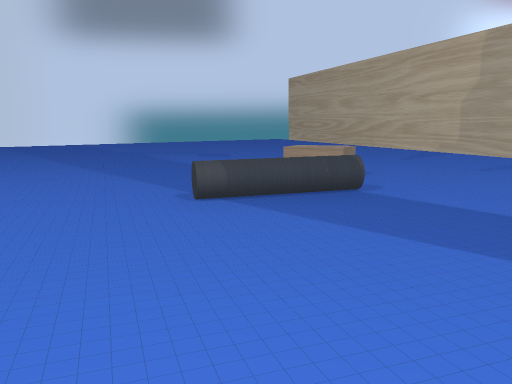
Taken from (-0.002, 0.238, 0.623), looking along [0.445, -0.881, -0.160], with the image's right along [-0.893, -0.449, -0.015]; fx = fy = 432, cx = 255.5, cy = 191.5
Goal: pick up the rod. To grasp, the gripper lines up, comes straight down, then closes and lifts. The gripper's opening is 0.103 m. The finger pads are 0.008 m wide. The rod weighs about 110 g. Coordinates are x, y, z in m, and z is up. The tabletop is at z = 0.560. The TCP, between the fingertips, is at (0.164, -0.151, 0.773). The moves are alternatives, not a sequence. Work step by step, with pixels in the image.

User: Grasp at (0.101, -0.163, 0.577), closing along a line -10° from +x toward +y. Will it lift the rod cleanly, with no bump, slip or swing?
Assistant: Open fingertips: (302, 166) and (405, 172)
Their height above the table: 0.017 m
Way in: clear.
The fingers overlap it by 0.014 m from their tips.
They meet a corner or a slope.
That's too steep for friction to hold.
Answer: No.

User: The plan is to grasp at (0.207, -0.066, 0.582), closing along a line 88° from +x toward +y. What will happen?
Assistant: Open fingertips: (156, 178) and (229, 165)
Their height above the table: 0.022 m
Way in: clear.
The fingers overlap it by 0.010 m from their tips.
They meet a corner or a slope.
That's too steep for friction to hold.
Answer: It slips out as the fingers close.

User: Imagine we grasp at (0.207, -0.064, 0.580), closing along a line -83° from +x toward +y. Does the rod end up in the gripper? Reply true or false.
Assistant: Open fingertips: (163, 181) and (220, 167)
Their height above the table: 0.020 m
Way in: clear.
The fingers overlap it by 0.012 m from their tips.
They meet a corner or a slope.
That's too steep for friction to hold.
Answer: false

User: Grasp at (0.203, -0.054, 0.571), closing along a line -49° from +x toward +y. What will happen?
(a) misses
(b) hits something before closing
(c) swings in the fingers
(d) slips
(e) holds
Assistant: Open fingertips: (187, 178) and (202, 196)
Their height above the table: 0.011 m
Way in: clear.
The fingers overlap it by 0.021 m from their tips.
Width at the pads: 0.031 m
Once gripped, the pads press on it head-on.
Weight: about 110 g
Center of mass: (279, 175), 0.074 m horizontally from the middle of where it's gripped
The pads can hold that.
Answer: e

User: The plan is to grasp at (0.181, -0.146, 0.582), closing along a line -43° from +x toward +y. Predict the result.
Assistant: Open fingertips: (248, 159) and (287, 168)
Their height above the table: 0.022 m
Way in: a finger hits the rod at (286, 157).
Answer: A finger hits the rod on the way in.

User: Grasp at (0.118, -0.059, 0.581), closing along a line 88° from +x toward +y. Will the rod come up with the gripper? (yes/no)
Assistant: Open fingertips: (259, 187) and (316, 170)
Their height above the table: 0.021 m
Way in: a finger hits the rod at (314, 161).
Answer: no

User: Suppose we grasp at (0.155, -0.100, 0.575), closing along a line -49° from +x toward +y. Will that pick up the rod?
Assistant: Open fingertips: (254, 170) and (289, 185)
Their height above the table: 0.015 m
Way in: clear.
The fingers overlap it by 0.016 m from their tips.
Width at the pads: 0.031 m
Once gripped, the pads press on it head-on.
Weight: about 110 g
Center of mass: (279, 175), 0.008 m horizontally from the middle of where it's gripped
The pads can hold that.
Answer: Yes.
